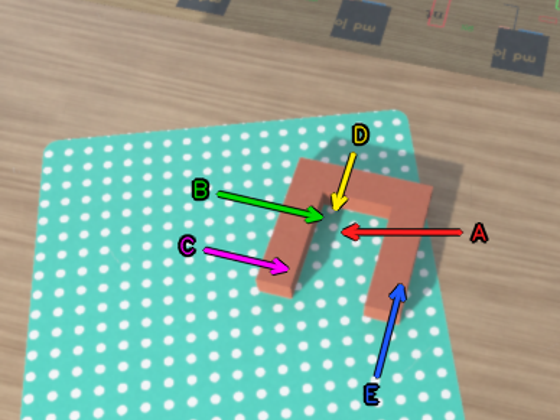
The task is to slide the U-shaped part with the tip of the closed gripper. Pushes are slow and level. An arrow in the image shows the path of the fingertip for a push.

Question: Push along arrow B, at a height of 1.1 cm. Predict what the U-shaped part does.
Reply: It slides along with almost no turn.
